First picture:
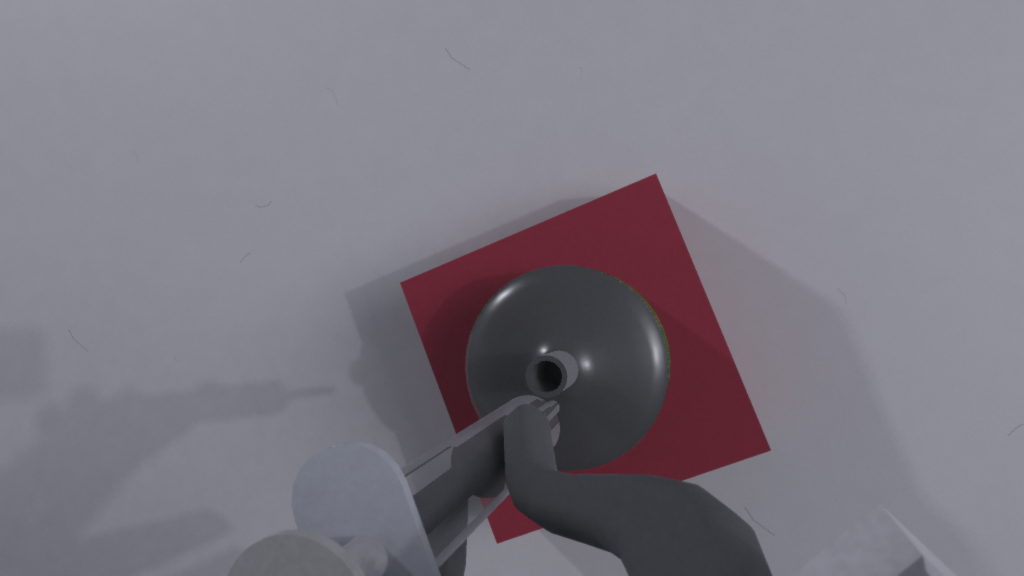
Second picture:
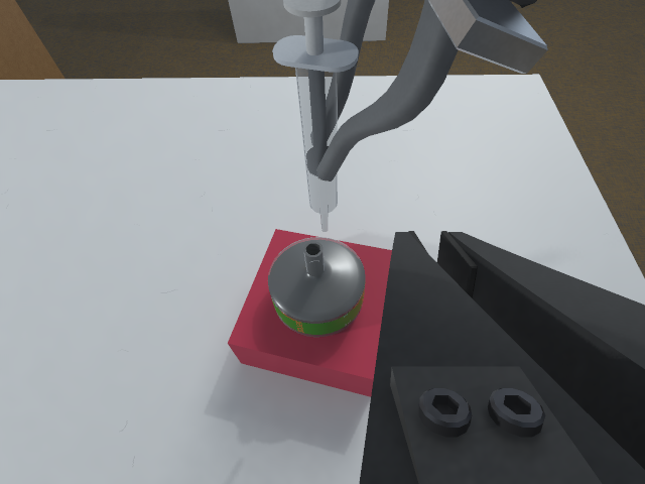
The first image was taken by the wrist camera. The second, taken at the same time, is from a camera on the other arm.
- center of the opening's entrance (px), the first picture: [546, 376]
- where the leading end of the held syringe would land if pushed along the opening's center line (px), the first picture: [564, 398]
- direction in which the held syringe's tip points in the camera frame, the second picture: [0.04, 0.53, 0.84]

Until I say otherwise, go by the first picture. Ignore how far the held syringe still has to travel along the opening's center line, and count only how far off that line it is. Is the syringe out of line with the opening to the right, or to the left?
right

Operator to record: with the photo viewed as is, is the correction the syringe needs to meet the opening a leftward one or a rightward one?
Leftward
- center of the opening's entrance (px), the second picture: [313, 249]
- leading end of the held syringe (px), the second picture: [325, 229]
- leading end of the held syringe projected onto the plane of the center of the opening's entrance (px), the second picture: [326, 248]
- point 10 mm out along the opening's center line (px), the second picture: [312, 238]
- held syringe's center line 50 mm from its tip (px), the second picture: [321, 159]
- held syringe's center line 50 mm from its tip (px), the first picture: [488, 459]

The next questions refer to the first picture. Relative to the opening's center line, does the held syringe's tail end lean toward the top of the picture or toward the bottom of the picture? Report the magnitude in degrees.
down, 3 degrees

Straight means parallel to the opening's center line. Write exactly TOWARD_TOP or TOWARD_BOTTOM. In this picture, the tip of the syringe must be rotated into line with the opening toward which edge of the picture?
TOWARD_BOTTOM

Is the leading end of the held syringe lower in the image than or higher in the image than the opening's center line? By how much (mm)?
lower, 5.5 mm

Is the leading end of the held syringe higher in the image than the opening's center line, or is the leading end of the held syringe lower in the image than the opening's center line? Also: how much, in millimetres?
lower, 5.5 mm
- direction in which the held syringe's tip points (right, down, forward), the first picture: [0.27, -0.03, 0.96]
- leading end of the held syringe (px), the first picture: [552, 407]
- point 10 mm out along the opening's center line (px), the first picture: [538, 380]
